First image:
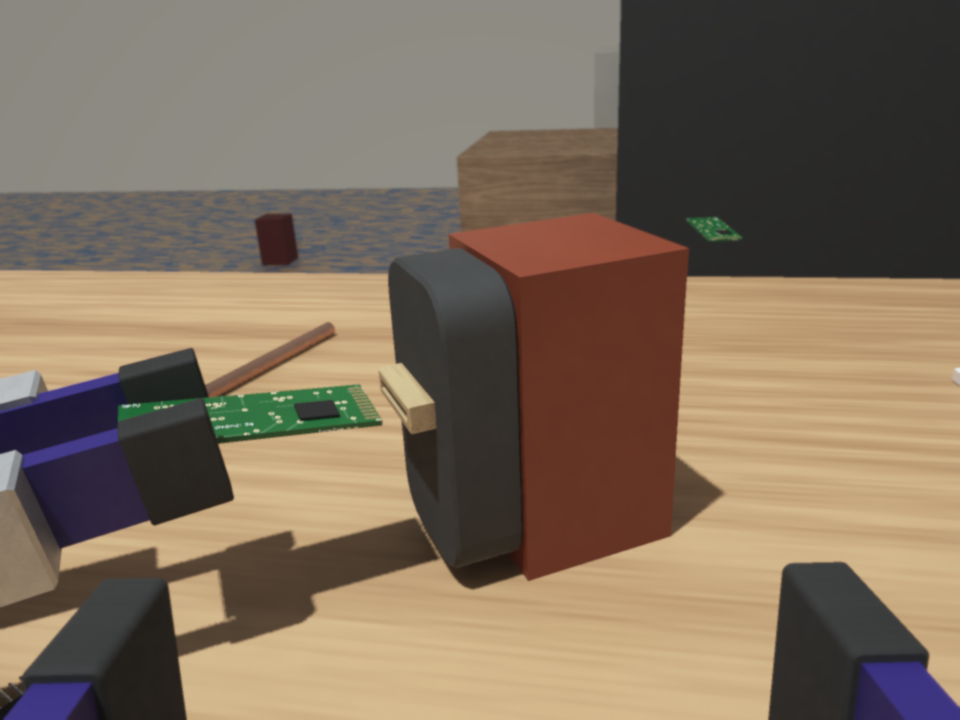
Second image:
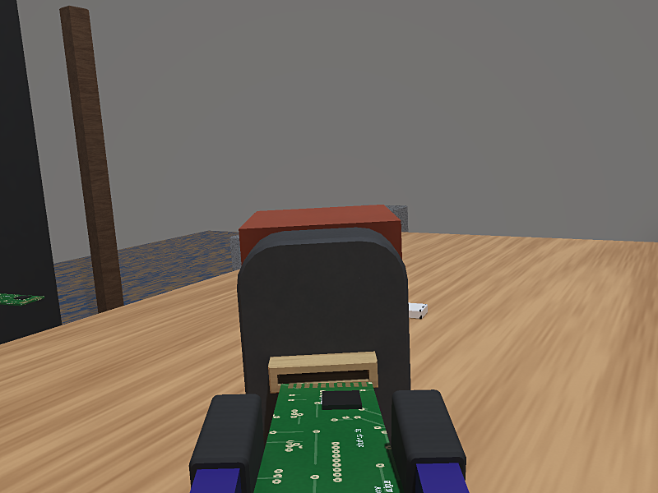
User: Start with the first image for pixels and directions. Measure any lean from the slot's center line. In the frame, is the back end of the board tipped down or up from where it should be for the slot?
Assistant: up
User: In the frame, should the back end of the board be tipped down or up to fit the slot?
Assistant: down
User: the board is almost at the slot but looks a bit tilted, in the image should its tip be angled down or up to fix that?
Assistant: its tip should be angled up.
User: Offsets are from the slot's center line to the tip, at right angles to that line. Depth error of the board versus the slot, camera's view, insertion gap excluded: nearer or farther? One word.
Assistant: nearer
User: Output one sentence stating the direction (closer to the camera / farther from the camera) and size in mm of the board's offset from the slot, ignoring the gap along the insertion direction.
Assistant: The board is 1 mm closer to the camera.
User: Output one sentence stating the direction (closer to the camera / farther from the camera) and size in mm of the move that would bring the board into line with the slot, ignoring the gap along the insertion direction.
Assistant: Move it 1 mm farther from the camera.
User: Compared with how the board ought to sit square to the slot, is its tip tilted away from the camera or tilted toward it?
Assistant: Away from the camera
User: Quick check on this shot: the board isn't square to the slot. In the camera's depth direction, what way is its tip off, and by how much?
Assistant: Away from the camera, 3°
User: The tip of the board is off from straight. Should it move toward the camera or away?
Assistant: toward
